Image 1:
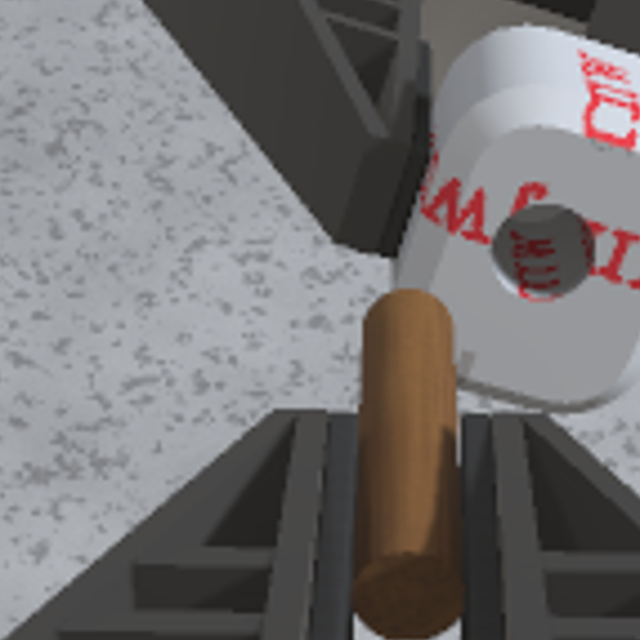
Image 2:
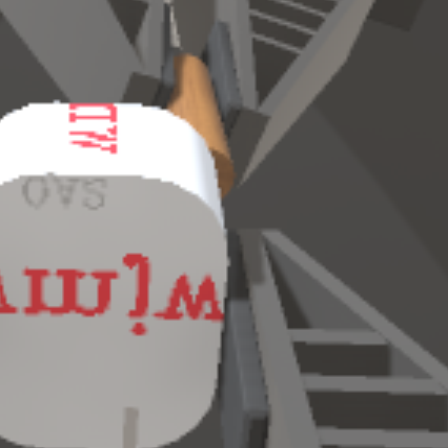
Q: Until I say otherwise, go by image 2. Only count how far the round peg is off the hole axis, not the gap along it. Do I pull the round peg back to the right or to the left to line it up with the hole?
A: left

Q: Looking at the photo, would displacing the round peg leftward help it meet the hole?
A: Yes

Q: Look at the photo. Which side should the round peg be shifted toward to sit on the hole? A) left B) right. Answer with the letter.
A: A

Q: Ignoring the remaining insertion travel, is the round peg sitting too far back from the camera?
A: Yes.

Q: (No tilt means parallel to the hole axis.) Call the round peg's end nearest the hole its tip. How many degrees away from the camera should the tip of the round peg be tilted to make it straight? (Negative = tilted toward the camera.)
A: 2°
